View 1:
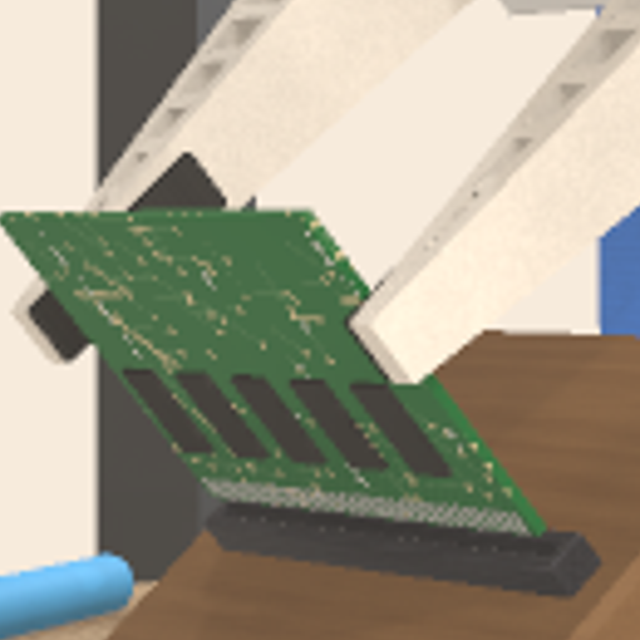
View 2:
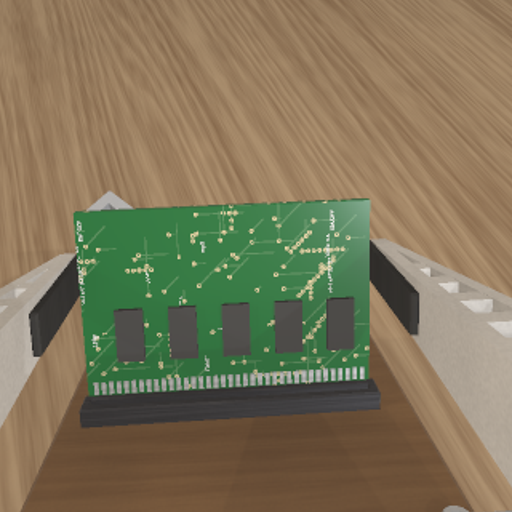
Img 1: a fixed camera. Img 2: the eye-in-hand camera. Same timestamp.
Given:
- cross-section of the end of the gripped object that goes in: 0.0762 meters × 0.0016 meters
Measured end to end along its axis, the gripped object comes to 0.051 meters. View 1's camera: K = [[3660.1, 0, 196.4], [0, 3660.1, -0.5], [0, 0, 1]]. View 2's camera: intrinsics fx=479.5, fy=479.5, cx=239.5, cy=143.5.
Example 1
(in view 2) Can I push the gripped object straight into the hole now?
Yes. It's lined up and straight, so push it straight in.

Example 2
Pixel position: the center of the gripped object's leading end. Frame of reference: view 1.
(369, 512)

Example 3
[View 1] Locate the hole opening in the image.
(377, 526)

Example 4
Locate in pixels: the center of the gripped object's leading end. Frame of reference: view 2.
(230, 386)

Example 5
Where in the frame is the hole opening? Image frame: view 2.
(231, 393)

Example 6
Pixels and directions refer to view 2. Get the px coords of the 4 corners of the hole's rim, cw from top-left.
(95, 399), (364, 383), (366, 388), (93, 404)

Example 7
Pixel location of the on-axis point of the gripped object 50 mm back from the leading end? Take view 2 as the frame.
(223, 209)

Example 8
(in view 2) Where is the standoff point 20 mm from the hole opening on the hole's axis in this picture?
(228, 325)

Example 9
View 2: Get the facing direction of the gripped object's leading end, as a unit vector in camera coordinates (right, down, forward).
[0.03, 0.99, 0.14]

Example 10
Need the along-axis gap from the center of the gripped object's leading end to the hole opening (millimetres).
2.4 mm

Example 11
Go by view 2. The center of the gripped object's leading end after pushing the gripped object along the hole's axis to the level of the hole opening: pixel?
(230, 394)

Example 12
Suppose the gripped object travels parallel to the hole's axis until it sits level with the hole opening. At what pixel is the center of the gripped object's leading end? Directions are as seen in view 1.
(379, 525)
